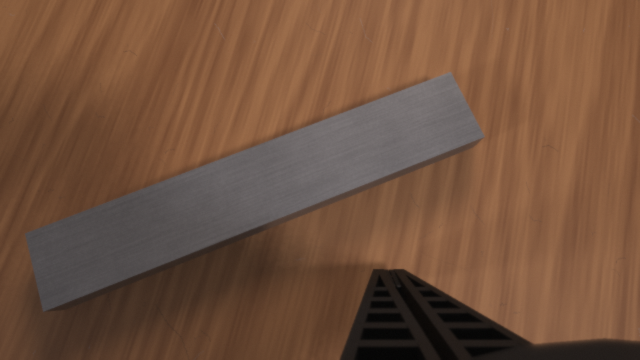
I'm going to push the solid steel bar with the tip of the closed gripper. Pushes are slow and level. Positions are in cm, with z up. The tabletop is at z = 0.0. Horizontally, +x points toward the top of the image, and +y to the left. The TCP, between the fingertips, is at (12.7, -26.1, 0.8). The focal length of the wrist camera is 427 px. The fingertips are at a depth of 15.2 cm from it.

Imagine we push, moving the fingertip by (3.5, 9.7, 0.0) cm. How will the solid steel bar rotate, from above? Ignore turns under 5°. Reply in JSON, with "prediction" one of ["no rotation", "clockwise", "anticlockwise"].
{"prediction": "clockwise"}

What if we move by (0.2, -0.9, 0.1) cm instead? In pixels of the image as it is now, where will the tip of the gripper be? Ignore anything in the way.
(412, 275)
